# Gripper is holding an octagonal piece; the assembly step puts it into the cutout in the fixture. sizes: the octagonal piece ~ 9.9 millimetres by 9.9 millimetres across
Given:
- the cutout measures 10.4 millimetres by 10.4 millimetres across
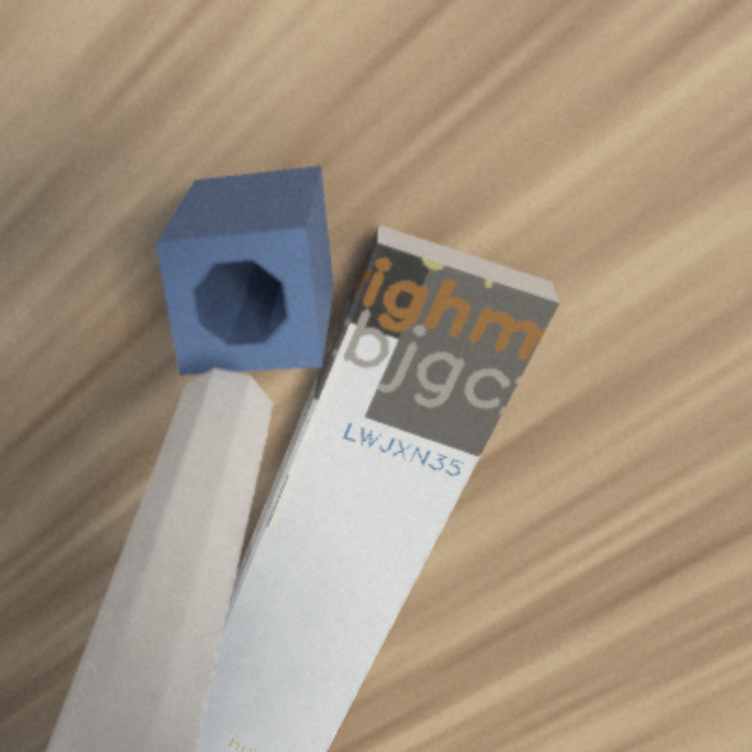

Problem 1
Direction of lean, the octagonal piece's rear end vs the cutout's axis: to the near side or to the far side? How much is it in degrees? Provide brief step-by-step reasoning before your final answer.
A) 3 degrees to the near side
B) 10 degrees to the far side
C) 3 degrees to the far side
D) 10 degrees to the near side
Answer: Tip at [227, 406]
30 mm back along its center line: [174, 582]
If it were straight, that would be at [177, 569]
The difference has a component of 14.2 px to the far side
At about 9.05 px/mm, that's 14.2 / 9.05 = 1.6 mm
Its rear end leans asin(1.6 / 30) = 3° that way, so its tip points to the near side
Answer: C
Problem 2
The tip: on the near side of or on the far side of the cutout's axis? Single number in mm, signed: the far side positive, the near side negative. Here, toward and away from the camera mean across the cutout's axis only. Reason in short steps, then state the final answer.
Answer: Tip at [227, 406], cutout at [239, 305]
Gap along the axis ≈ 8.0 mm
Pushed straight in, it lands at [236, 374]
Its miss has a component of 67.1 px to the far side
Scale that way ≈ 7.67 px/mm
Offset = 67.1 / 7.67 = 8.7 mm
Answer: 8.7
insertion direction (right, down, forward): [0.23, -0.42, 0.88]
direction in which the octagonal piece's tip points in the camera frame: [0.23, -0.47, 0.85]
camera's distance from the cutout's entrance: 11.9 cm
